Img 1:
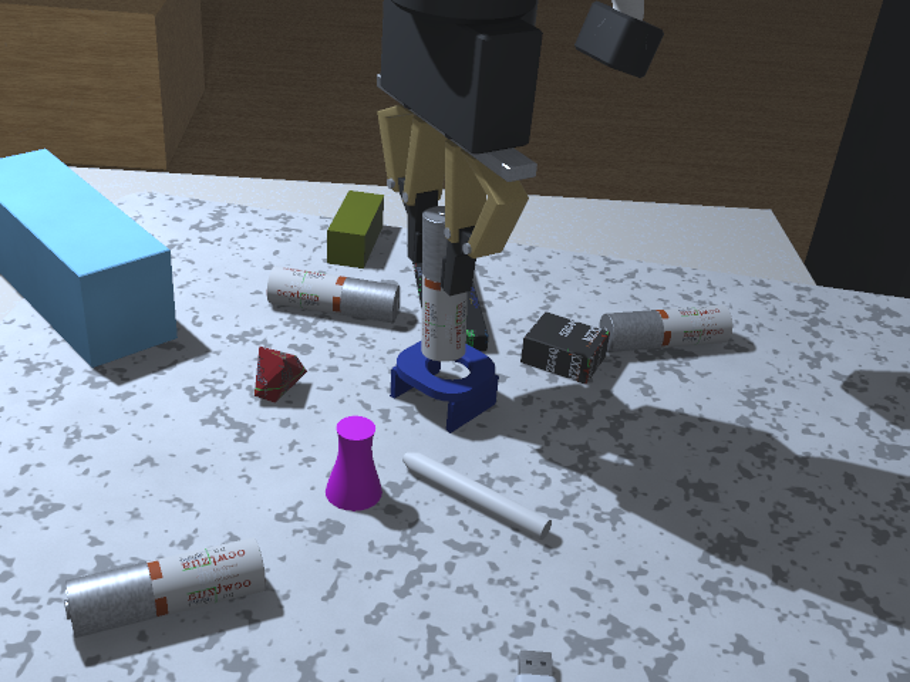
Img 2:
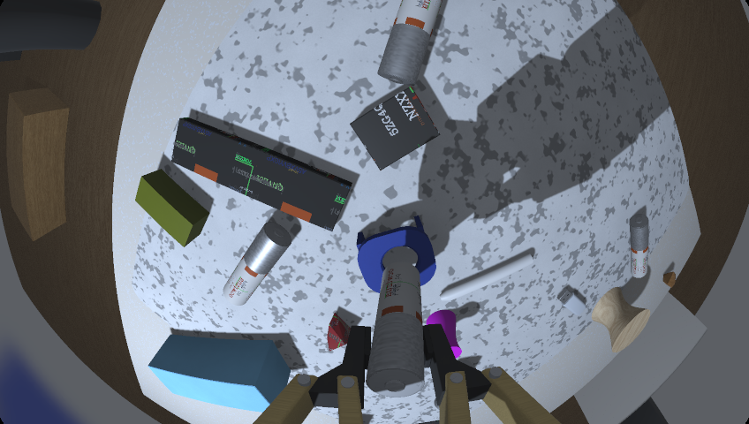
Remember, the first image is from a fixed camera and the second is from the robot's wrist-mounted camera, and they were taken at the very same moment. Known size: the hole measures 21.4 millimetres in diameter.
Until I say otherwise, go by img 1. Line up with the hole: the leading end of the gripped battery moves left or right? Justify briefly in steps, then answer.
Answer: Tip at [443, 351], hole at [449, 365]
Gap along the axis ≈ 9.0 mm
Pushed straight in, it lands at [442, 366]
Its miss has a component of 6.8 px left
Scale that way ≈ 2.07 px/mm
Offset = 6.8 / 2.07 = 3.3 mm
Answer: right
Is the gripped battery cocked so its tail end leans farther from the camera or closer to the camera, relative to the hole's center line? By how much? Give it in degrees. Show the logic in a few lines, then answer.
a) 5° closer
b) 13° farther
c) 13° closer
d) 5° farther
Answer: Tip at [443, 351]
50 mm back along its center line: [445, 255]
If it were straight, that would be at [451, 259]
The difference has a component of 4.9 px farther from the camera
At about 1.08 px/mm, that's 4.9 / 1.08 = 4.5 mm
Its tail end leans asin(4.5 / 50) = 5° that way, so its tip points closer to the camera
Answer: d
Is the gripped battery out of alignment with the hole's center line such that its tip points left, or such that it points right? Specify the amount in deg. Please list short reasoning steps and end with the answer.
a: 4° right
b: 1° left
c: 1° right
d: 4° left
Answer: Tip at [443, 351]
50 mm back along its center line: [445, 255]
If it were straight, that would be at [451, 259]
The difference has a component of 6.8 px left
At about 2.21 px/mm, that's 6.8 / 2.21 = 3.1 mm
Its tail end leans asin(3.1 / 50) = 4° that way, so its tip points right
Answer: a
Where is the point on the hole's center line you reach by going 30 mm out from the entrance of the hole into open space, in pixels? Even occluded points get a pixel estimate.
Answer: [454, 312]
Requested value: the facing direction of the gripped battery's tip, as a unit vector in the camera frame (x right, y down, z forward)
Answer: [-0.02, 0.88, 0.48]
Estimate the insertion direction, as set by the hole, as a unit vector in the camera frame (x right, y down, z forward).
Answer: [-0.08, 0.83, 0.55]
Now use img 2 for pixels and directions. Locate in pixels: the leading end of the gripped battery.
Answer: [401, 277]
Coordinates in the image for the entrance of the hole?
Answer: [400, 263]
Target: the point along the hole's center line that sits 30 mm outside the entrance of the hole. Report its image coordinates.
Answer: [405, 295]
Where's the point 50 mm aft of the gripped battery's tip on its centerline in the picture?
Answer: [397, 344]
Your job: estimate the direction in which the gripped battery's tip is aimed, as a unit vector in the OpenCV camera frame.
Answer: [0.11, -0.35, 0.93]
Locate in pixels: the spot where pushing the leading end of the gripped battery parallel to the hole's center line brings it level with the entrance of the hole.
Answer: [399, 268]
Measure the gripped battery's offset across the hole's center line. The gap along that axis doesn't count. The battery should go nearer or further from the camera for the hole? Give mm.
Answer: Nearer, 3.6 mm.
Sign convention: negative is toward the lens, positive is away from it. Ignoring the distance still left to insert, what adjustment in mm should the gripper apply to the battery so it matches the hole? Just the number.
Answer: -3.6
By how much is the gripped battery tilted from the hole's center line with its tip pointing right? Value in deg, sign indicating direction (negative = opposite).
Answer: 6
